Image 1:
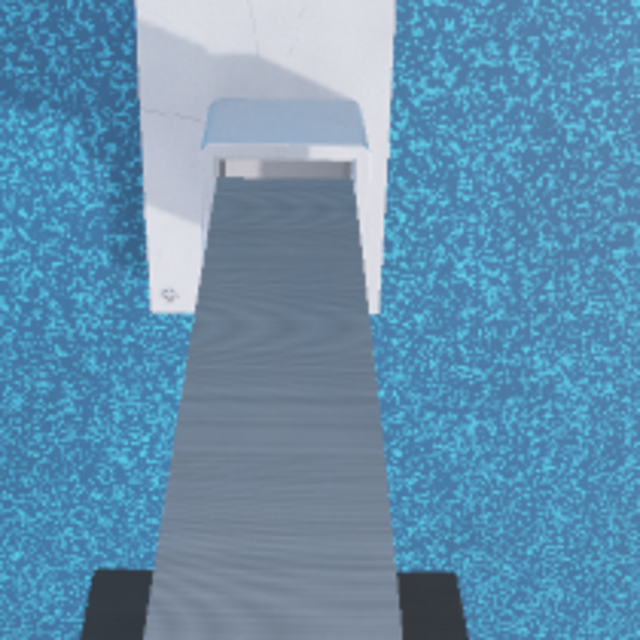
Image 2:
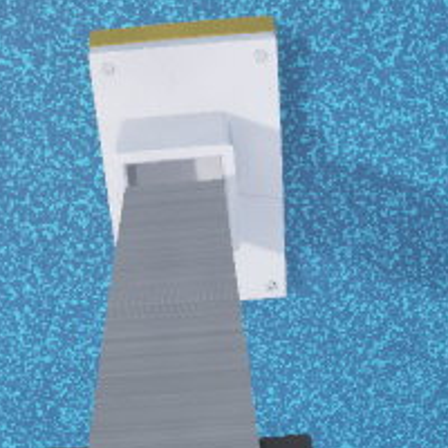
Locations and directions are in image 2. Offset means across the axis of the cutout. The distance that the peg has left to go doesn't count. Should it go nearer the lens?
Yes

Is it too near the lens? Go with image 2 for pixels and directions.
No

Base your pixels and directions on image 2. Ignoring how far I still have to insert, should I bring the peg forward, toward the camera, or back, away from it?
I should bring it forward.
